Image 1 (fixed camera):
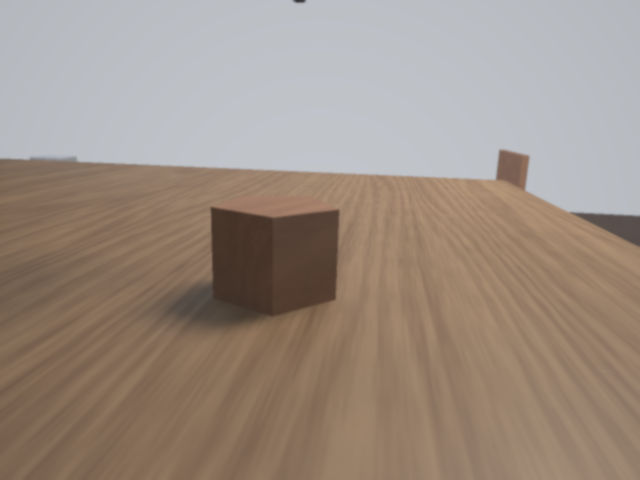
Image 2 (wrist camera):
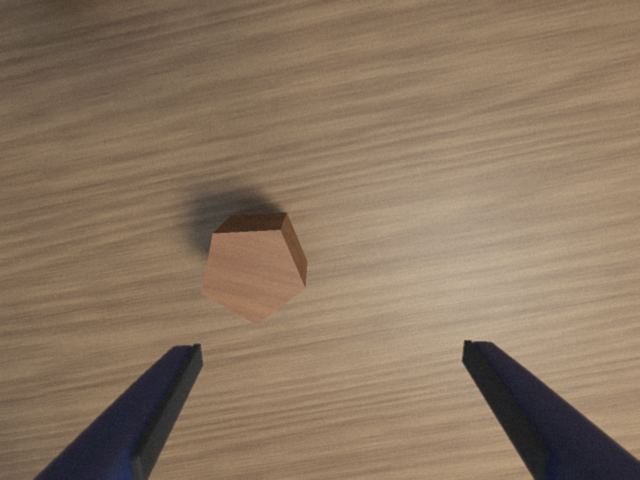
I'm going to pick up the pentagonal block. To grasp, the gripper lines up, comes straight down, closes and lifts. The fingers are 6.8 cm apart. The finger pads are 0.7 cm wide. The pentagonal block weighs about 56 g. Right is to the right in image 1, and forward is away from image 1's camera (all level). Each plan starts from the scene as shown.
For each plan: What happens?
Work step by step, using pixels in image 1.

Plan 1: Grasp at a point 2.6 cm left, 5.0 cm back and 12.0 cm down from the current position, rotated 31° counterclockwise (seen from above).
Open fingertips: [205, 224] and [205, 260]
Their height above the table: 2.7 cm
Way in: clear.
The fingers overlap it by 1.6 cm from their tips.
They only catch its edge, so the first finger pushes it aside.
Answer: A finger catches its edge, and pushes it aside.

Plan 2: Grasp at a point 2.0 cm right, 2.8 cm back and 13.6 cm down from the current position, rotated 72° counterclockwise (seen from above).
Open fingertips: [257, 250] and [362, 276]
Their height above the table: 1.0 cm
Way in: clear.
The fingers overlap it by 3.3 cm from their tips.
They meet a corner or a slope.
That's too steep for friction to hold.
Answer: It slips out as the fingers close.
